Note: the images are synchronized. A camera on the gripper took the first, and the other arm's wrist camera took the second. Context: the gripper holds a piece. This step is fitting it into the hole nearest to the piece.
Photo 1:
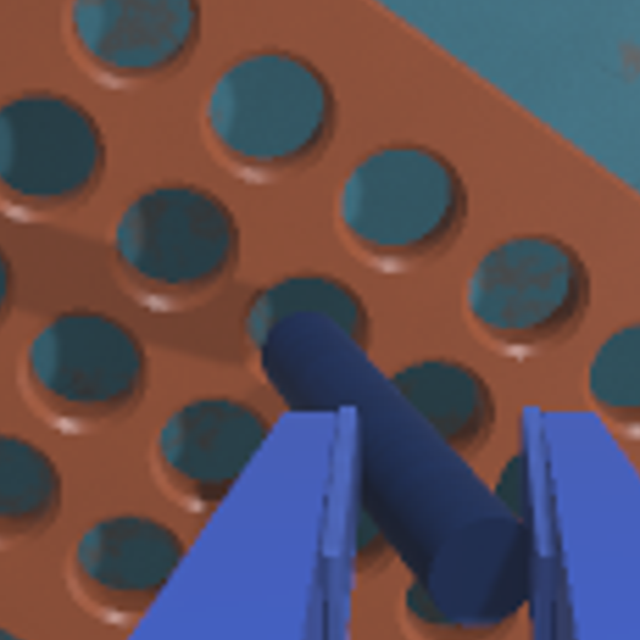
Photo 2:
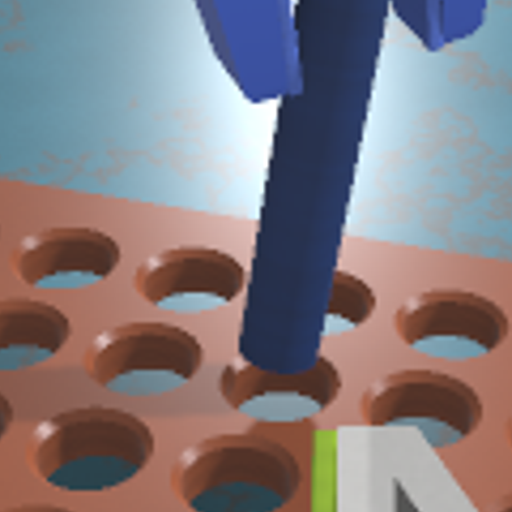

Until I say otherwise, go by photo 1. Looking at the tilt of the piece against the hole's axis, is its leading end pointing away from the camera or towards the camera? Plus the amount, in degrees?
0 degrees
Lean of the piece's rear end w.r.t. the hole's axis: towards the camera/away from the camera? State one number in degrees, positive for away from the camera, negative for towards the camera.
0
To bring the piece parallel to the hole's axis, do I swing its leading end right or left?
right
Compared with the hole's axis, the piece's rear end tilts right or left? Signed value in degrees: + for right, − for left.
11
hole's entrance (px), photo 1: x=304, y=334
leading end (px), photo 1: x=304, y=353
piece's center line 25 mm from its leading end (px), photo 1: x=361, y=422
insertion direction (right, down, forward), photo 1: [-0.14, -0.34, 0.93]
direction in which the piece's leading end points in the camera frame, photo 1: [-0.32, -0.30, 0.90]
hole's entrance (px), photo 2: x=280, y=382
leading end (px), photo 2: x=277, y=351
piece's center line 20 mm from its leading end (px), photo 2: x=301, y=222
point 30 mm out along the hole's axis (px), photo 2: x=277, y=198
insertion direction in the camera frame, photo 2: [-0.02, 0.75, 0.67]
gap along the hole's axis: 6 mm
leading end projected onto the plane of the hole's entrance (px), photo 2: x=278, y=384
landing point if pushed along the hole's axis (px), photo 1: x=301, y=337
